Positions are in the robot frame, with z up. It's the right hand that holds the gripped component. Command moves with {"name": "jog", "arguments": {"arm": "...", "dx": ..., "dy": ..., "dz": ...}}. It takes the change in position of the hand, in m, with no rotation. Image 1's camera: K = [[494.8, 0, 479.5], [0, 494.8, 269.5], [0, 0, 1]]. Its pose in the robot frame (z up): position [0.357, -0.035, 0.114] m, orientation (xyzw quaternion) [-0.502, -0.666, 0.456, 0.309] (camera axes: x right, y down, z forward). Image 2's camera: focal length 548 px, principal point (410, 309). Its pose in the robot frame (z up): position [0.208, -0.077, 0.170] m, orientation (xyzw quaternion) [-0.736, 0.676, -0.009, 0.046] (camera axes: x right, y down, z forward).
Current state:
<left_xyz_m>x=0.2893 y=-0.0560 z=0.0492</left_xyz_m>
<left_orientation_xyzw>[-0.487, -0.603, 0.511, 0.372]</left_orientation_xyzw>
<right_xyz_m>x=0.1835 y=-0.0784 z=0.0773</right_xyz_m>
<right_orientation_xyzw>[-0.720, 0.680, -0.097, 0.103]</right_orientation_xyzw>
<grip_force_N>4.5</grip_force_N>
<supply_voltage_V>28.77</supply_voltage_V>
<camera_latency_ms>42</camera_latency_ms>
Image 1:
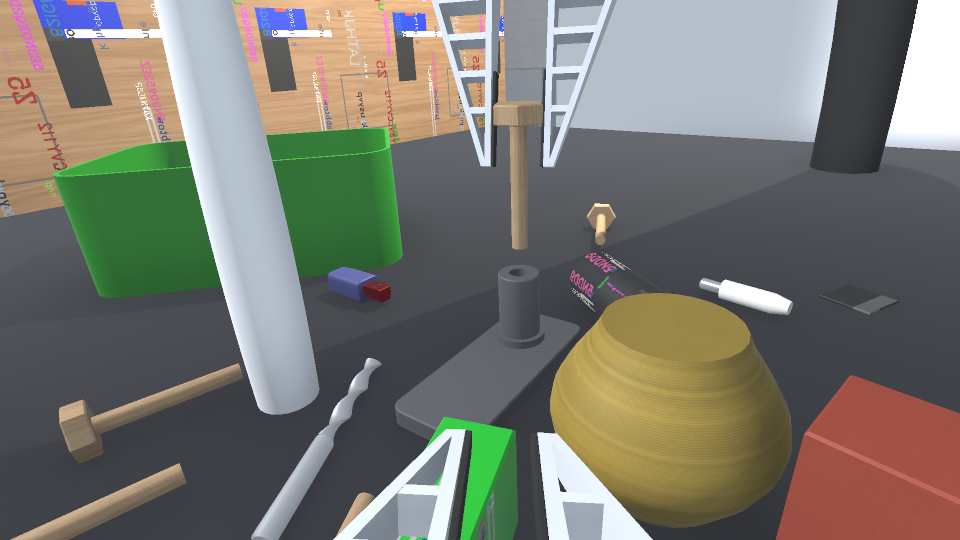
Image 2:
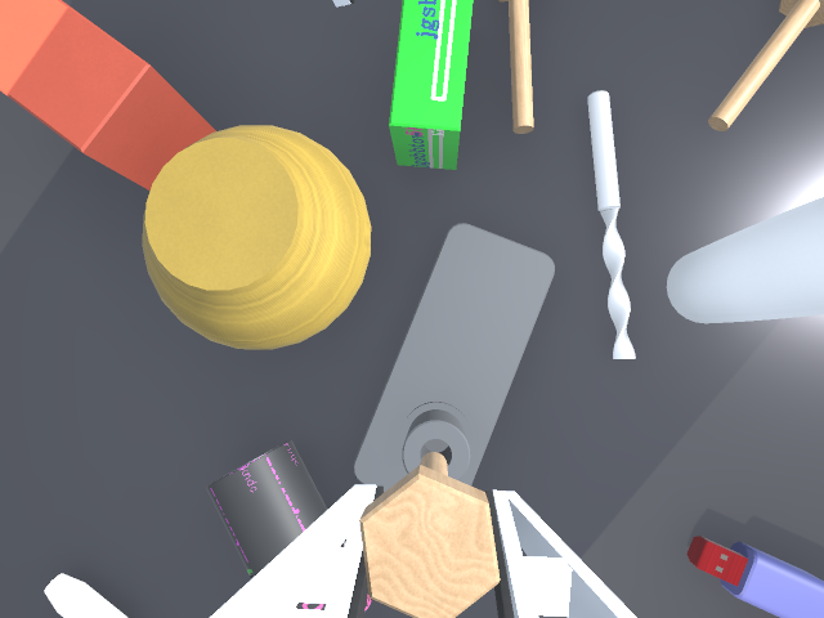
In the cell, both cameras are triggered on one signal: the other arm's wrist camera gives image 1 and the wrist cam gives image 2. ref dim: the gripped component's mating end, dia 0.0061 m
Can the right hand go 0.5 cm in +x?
{"name": "jog", "arguments": {"arm": "right", "dx": 0.0050, "dy": 0.0000, "dz": 0.0000}}
